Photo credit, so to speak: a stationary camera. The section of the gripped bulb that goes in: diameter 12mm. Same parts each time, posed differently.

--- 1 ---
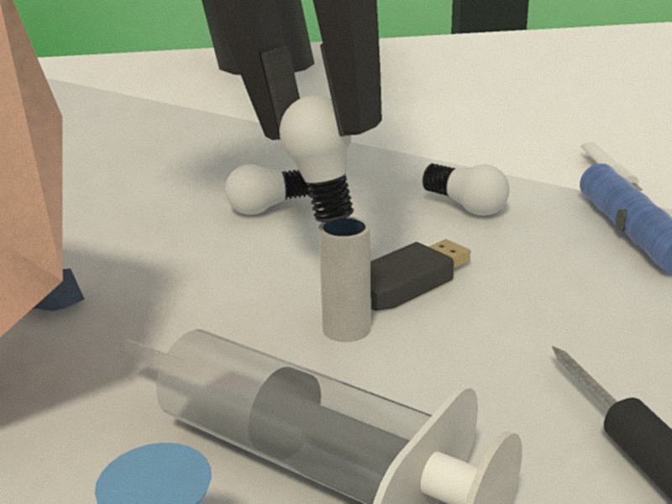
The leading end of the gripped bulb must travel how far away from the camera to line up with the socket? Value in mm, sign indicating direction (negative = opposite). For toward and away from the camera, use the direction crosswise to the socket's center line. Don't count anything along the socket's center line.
0
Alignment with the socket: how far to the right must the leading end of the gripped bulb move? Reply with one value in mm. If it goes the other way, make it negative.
+3
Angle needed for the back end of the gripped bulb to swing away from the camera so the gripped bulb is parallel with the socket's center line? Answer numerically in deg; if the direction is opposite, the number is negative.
-8.8
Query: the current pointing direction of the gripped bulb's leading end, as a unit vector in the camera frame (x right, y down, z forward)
[0.21, 0.93, 0.31]

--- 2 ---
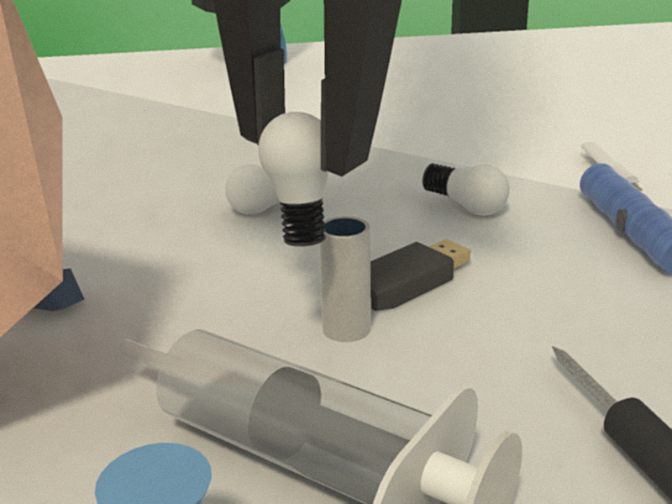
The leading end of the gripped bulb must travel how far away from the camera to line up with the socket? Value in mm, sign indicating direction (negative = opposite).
+15
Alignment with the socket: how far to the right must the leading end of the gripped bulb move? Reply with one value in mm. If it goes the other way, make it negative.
+11
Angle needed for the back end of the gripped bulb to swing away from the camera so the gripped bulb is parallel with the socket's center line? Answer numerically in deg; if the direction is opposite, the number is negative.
-9.1
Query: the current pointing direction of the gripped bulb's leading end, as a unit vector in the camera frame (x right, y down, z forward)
[0.07, 0.95, 0.31]

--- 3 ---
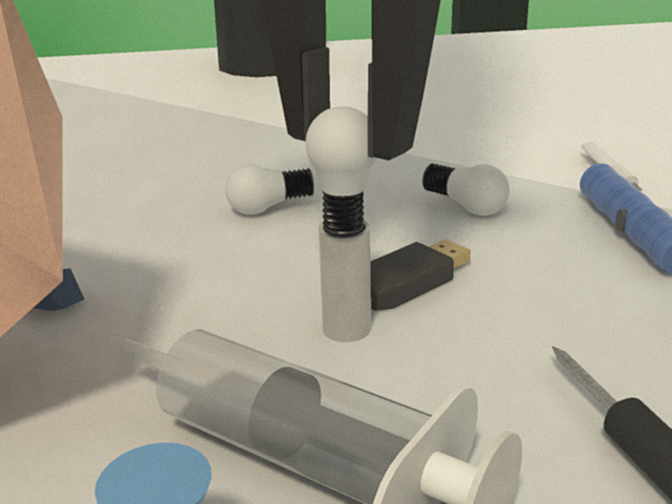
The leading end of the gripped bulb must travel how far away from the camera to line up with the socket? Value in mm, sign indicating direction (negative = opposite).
+4
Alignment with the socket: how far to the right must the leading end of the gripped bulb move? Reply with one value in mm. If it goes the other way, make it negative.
0
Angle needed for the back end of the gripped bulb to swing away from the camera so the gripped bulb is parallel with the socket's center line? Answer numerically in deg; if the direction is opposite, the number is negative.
-1.8
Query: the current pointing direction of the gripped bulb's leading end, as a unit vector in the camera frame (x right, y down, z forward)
[0.01, 0.90, 0.43]

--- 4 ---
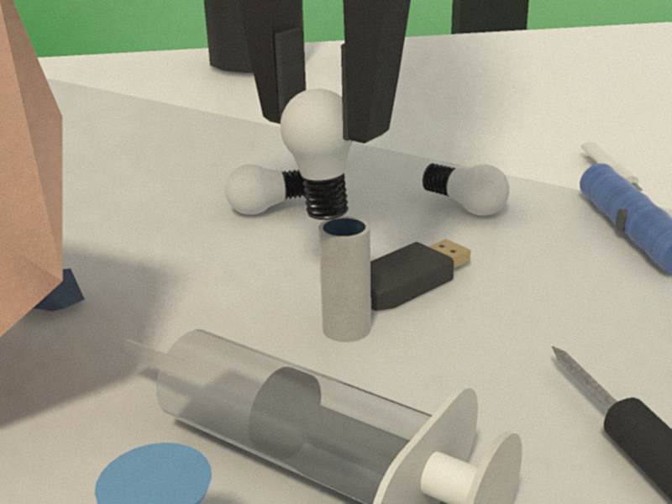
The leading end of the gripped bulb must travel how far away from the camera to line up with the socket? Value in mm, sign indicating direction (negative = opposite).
+6
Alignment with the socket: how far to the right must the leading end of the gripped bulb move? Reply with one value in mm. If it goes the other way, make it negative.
+5
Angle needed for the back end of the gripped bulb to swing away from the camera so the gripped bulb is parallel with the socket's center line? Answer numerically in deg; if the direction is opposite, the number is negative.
-1.2
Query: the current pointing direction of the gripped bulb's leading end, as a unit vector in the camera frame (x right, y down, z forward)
[0.10, 0.89, 0.44]

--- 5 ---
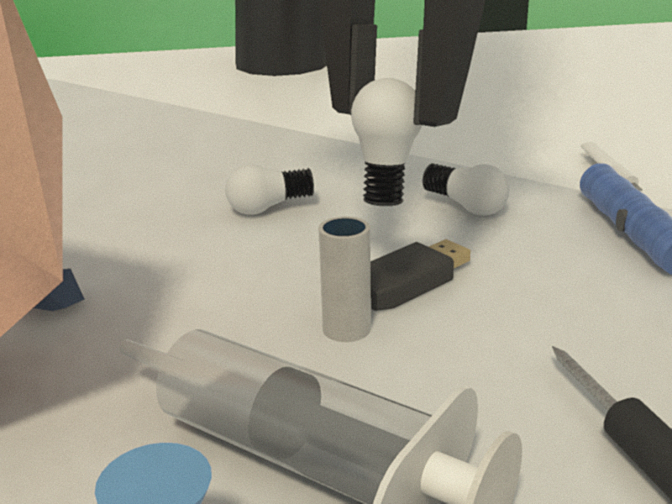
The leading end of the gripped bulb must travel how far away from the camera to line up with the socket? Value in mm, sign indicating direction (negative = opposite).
-1
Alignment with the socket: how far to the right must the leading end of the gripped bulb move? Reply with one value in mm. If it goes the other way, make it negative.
-11
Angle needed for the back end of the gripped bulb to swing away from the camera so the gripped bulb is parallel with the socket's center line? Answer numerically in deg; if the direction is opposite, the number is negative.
-9.3
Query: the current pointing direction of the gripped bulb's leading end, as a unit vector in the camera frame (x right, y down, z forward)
[-0.03, 0.95, 0.31]

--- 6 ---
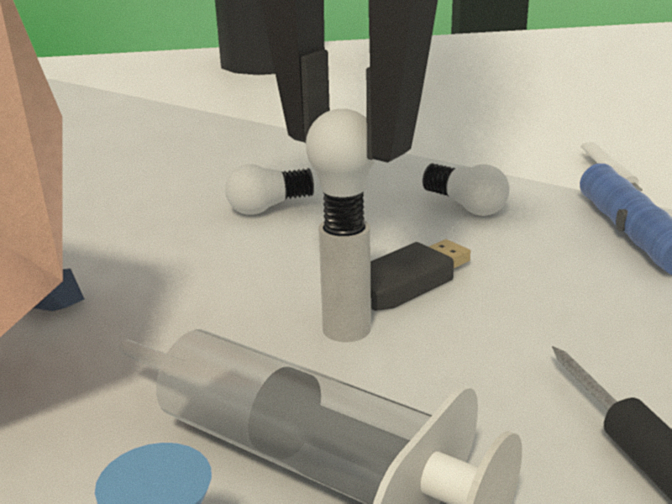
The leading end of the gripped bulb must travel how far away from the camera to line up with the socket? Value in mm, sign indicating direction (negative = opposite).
0
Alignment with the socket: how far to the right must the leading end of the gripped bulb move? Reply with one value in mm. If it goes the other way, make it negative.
0
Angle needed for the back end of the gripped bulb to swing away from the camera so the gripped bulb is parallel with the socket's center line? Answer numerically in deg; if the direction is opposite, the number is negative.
0.0
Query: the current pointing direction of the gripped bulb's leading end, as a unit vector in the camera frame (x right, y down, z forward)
[0.02, 0.89, 0.46]
